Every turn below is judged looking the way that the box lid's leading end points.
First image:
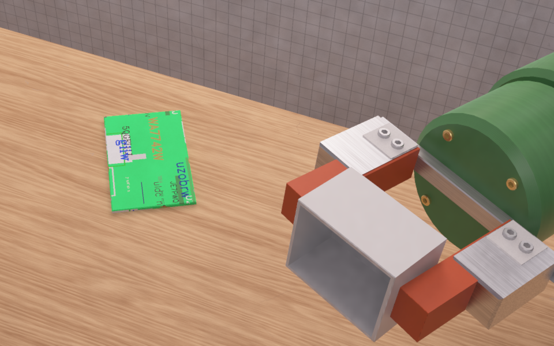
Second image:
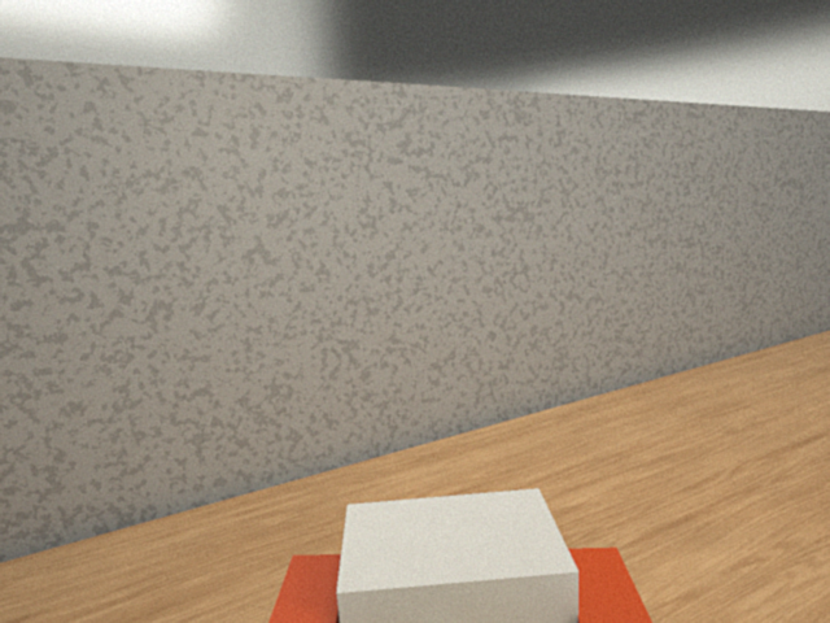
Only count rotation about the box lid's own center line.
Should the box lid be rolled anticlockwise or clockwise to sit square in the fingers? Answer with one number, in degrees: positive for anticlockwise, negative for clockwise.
0
